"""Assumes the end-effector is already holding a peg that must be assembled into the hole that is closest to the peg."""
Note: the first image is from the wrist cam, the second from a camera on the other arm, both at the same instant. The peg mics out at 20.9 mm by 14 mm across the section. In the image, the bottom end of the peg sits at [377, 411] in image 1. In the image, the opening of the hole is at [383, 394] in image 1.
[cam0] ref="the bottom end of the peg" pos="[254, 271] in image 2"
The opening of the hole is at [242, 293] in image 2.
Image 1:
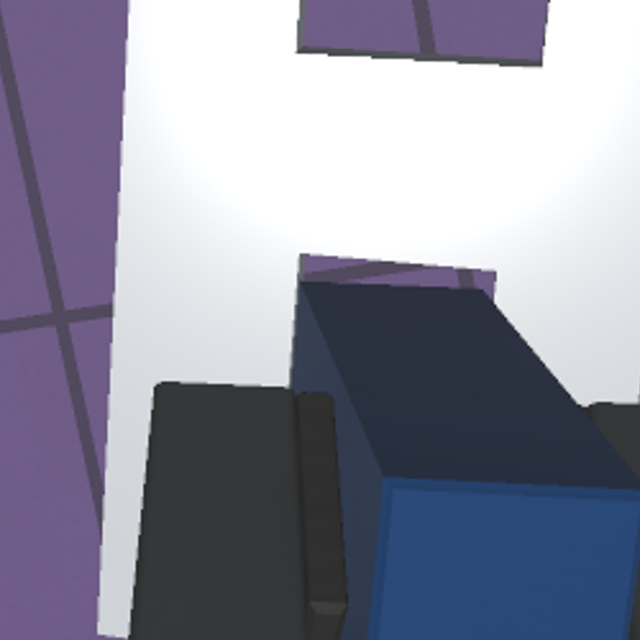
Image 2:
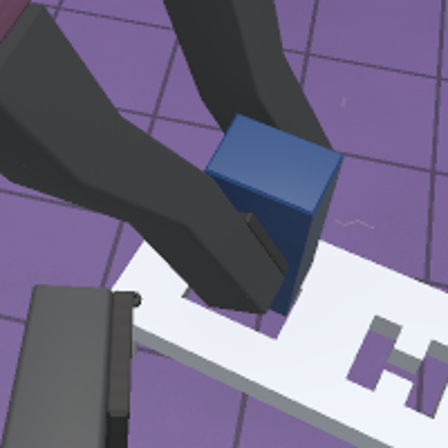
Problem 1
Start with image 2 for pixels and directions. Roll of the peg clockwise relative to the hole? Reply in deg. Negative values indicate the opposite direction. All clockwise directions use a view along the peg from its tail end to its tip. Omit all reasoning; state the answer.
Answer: 0

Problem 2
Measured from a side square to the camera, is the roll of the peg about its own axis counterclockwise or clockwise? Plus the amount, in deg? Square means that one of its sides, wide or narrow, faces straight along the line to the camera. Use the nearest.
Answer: clockwise, 15°

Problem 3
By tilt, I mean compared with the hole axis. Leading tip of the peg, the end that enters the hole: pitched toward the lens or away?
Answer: Away

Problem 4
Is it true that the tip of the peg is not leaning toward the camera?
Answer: Yes

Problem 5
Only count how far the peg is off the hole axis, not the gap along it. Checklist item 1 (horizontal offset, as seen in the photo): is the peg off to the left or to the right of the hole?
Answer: Right

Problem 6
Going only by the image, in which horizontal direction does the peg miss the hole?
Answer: Rightward

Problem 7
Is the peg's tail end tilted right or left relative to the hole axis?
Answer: left

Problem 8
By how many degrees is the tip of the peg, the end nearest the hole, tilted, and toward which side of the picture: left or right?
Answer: 2° to the right
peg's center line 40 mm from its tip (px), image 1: [480, 630]
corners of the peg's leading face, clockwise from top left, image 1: [304, 285], [473, 293], [447, 532], [285, 523]
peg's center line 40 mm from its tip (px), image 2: [271, 174]
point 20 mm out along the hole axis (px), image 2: [257, 237]
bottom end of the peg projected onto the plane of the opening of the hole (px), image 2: [247, 295]
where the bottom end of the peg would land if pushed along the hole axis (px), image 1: [384, 379]

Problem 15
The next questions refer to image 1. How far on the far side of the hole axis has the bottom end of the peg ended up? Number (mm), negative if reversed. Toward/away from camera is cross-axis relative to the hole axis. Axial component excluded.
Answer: -1

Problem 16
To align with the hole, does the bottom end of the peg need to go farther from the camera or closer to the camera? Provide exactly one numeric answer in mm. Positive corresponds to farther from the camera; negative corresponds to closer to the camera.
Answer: 1
